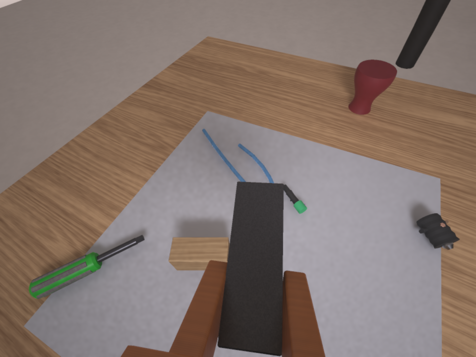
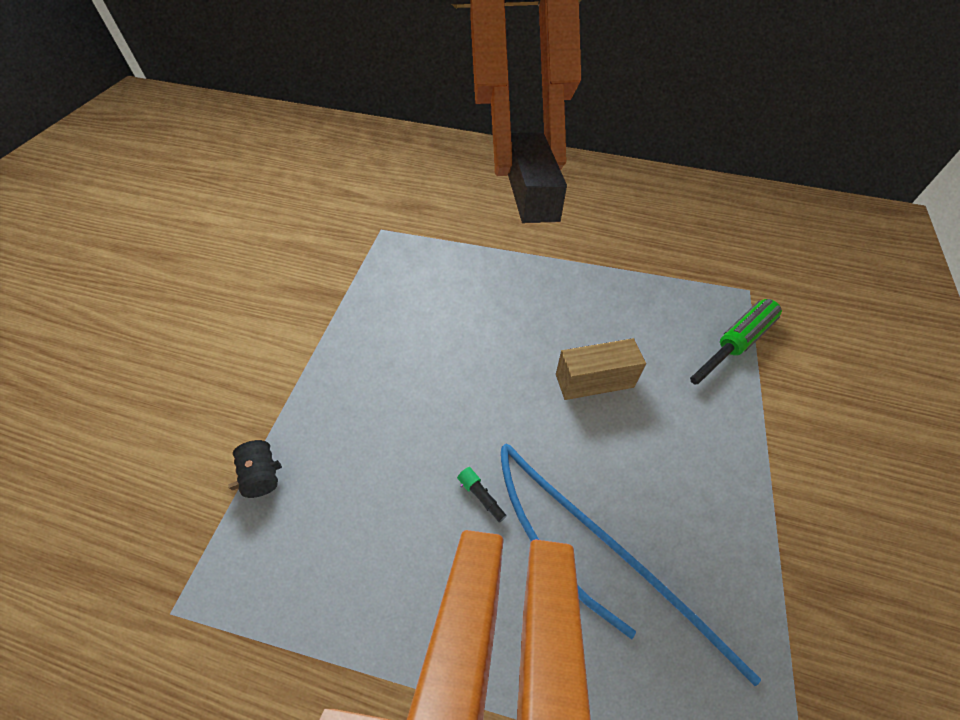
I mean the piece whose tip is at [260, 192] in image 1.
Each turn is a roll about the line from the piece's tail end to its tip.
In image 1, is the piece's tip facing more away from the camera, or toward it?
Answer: away

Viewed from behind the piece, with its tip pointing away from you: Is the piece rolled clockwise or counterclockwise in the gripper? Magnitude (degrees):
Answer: 2° counterclockwise
